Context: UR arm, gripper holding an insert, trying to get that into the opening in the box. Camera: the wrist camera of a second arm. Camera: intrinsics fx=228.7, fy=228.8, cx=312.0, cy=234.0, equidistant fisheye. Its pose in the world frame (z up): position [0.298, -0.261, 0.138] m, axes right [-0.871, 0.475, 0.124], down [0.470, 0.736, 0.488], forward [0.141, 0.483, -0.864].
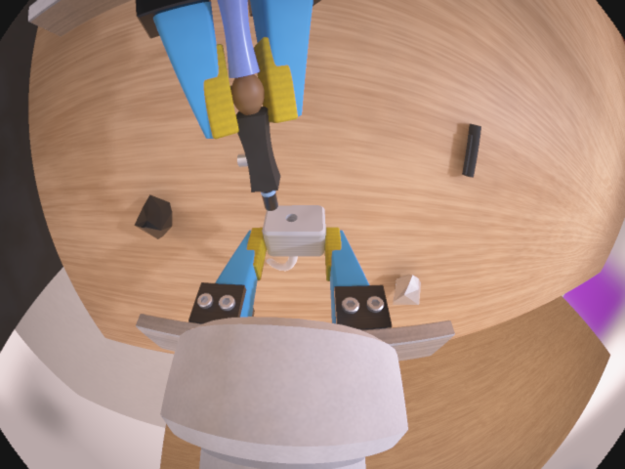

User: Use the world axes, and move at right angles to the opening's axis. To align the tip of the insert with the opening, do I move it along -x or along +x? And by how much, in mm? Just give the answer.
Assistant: 7.6 mm -x

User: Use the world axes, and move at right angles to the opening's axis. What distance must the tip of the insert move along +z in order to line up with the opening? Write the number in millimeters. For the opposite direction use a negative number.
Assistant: -10.2

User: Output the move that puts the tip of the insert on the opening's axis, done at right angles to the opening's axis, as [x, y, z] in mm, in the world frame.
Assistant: [-7.6, -0.2, -10.2]

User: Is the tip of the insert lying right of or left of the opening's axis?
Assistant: Left

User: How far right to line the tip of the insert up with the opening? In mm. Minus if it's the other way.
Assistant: 7.2

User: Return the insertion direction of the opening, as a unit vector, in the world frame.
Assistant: [0.42, 0.85, -0.32]

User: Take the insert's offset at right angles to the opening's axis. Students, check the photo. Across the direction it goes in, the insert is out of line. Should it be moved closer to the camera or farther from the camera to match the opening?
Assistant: Farther

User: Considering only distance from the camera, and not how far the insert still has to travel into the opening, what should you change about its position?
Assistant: Move it farther from the camera

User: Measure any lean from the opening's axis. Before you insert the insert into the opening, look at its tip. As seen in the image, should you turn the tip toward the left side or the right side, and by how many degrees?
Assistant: The left side, 3 degrees

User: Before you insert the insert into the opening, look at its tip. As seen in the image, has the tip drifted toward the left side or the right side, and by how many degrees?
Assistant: The right side, 3 degrees
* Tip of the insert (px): [271, 206]
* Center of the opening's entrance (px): [291, 217]
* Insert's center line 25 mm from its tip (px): [257, 143]
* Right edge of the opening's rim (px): [297, 217]
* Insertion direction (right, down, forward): [0.00, 0.66, 0.75]
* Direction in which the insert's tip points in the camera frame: [0.05, 0.64, 0.76]
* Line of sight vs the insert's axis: 49 degrees
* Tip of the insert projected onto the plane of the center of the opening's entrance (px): [277, 237]
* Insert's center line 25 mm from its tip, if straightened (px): [262, 142]
